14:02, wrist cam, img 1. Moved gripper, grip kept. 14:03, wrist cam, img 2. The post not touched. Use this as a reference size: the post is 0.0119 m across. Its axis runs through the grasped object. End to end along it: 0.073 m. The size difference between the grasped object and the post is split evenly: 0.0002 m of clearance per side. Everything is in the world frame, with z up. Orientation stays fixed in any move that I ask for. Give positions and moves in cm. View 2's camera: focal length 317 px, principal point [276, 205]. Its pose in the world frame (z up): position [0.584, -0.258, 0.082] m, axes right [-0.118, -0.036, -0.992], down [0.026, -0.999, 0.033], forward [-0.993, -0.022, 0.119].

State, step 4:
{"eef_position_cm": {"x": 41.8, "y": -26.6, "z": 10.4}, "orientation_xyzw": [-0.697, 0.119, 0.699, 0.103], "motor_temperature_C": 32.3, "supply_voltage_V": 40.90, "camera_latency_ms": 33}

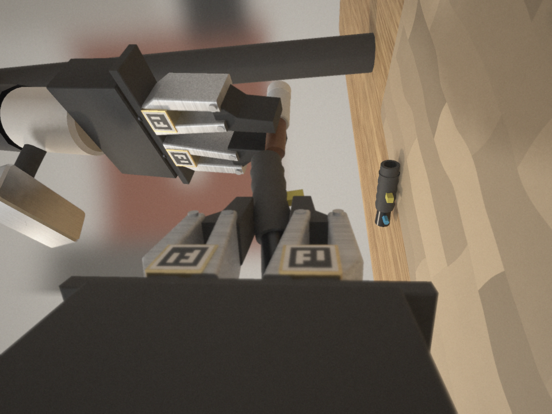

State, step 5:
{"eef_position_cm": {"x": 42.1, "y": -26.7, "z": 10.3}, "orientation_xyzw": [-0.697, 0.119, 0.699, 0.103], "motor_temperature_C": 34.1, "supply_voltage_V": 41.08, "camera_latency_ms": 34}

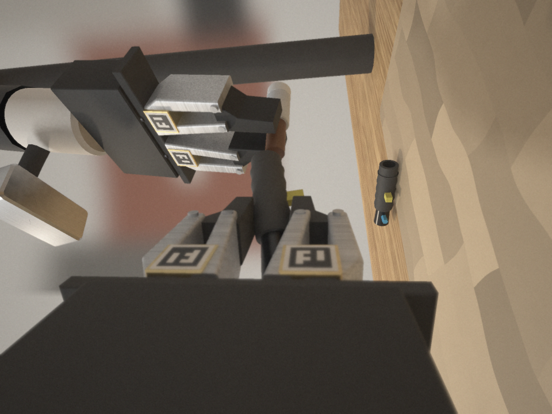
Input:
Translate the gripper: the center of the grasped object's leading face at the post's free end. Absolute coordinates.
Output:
{"x": 41.8, "y": -26.3, "z": 9.8}
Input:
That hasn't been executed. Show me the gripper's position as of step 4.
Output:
{"x": 41.8, "y": -26.6, "z": 10.4}
